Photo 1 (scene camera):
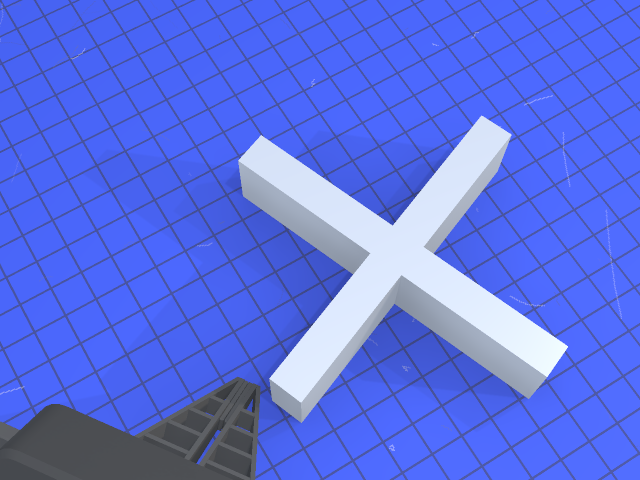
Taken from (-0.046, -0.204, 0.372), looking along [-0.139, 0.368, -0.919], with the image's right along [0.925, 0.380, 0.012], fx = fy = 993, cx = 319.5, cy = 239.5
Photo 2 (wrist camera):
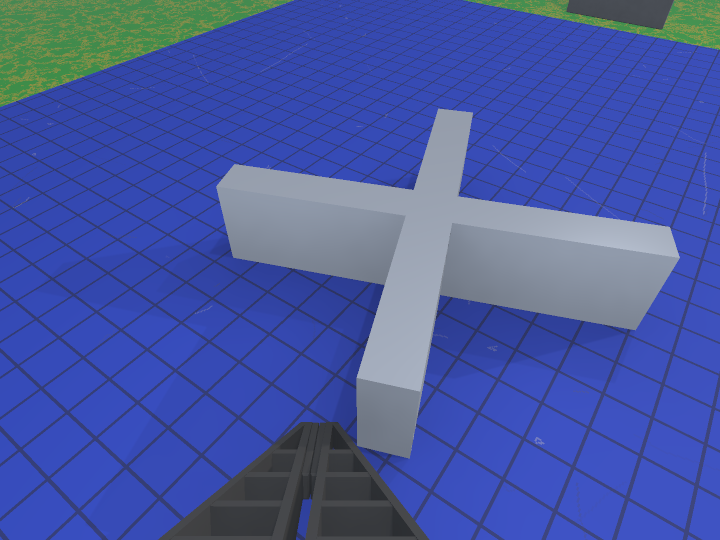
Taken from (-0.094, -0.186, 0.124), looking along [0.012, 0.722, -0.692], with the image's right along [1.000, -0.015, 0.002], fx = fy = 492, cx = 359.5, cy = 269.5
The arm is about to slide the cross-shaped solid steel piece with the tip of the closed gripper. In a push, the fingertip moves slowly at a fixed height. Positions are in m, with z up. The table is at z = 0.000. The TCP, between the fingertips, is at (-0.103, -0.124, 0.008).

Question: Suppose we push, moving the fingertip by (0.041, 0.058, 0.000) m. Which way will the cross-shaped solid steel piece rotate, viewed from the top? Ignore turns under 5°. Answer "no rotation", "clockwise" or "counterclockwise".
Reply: counterclockwise
